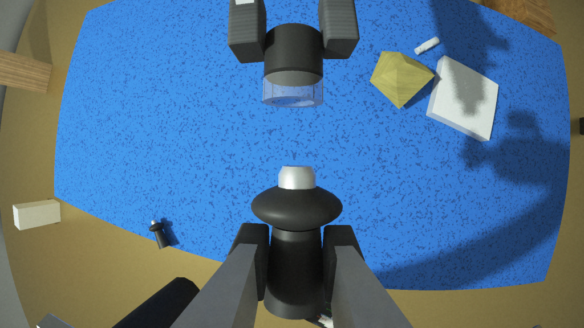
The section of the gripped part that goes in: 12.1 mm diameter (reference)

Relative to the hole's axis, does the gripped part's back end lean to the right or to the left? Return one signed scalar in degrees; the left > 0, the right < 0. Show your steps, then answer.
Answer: Tip at (297, 166)
30 mm back along its center line: (295, 254)
If it were straight, that would be at (295, 254)
The difference has a component of 0.1 px to the right
At about 2.96 px/mm, that's 0.1 / 2.96 = 0.0 mm
Its back end leans asin(0.0 / 30) = 0° that way
=> 0
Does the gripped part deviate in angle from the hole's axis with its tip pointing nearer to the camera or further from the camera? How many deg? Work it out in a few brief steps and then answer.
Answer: If it were straight, the gripped part would be seen about 94° from end-on
It's seen about 94° from end-on
Its back end leans 94 - 94 = 0°
=> 0°
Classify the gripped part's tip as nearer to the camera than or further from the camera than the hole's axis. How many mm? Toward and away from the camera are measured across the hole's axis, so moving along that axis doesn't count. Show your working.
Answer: Tip at (297, 166), hole at (293, 102)
Gap along the axis ≈ 20.0 mm
Pushed straight in, it lands at (298, 103)
Its miss has a component of 0.4 px further from the camera
Scale that way ≈ 0.6 px/mm
Offset = 0.4 / 0.6 = 0.7 mm
=> Further, 0.7 mm
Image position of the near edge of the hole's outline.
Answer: (292, 98)
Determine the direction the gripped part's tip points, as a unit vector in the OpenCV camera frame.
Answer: [0.02, -1.00, -0.05]
